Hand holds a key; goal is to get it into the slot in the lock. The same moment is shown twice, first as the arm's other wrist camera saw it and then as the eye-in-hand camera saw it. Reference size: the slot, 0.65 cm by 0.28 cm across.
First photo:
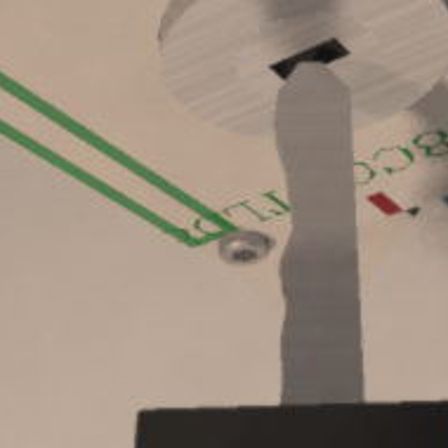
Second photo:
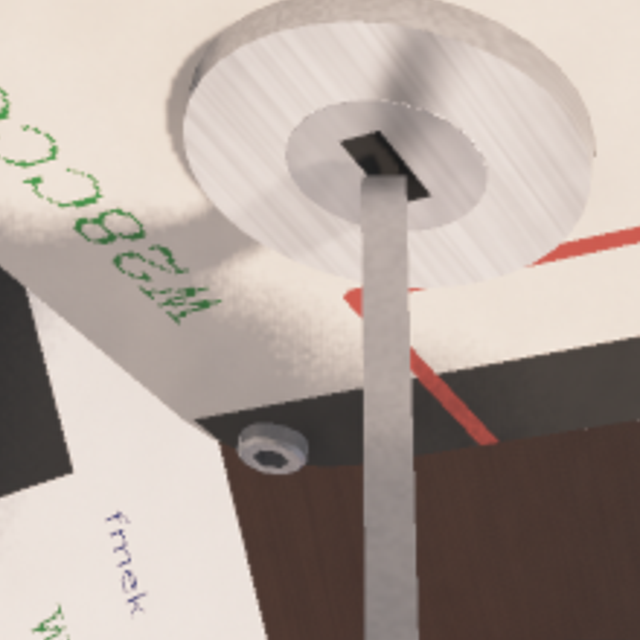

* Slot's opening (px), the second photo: (386, 168)
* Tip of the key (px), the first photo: (311, 73)
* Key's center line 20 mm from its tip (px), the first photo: (316, 274)
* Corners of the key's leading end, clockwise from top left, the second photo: (361, 176), (405, 176), (405, 197), (362, 198)

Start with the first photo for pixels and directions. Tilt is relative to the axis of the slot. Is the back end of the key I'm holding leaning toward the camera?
Yes.
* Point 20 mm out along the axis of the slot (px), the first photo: (336, 276)
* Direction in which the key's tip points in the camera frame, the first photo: [-0.03, -0.86, 0.51]
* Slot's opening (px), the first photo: (309, 59)
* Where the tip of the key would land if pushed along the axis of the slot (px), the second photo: (386, 168)
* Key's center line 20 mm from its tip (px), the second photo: (388, 467)

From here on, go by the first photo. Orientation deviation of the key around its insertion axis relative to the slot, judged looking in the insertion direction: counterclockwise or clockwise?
clockwise

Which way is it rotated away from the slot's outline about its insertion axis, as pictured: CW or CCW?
CW
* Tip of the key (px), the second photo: (383, 187)
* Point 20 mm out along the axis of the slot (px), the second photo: (337, 458)
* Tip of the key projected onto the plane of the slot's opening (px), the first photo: (309, 59)

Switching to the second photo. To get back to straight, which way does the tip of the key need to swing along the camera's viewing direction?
Toward the camera

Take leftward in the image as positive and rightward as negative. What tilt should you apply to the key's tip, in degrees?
-8°

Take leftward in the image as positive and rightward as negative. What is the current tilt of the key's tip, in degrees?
8°
